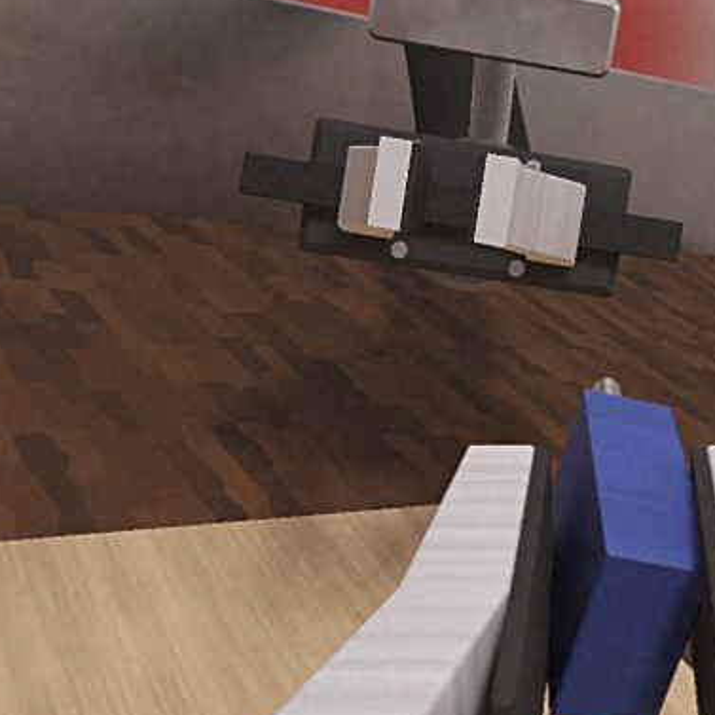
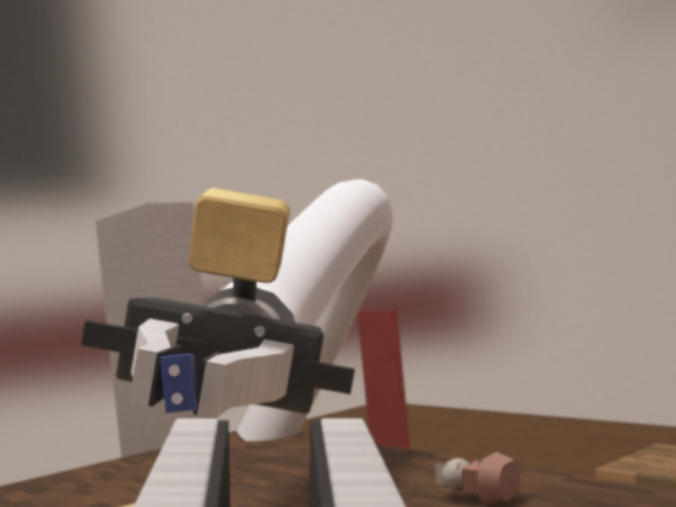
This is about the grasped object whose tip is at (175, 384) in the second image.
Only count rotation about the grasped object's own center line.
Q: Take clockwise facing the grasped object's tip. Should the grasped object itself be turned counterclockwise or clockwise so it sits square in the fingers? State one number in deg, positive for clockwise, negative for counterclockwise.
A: 16.5

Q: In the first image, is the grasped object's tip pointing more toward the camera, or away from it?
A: Away
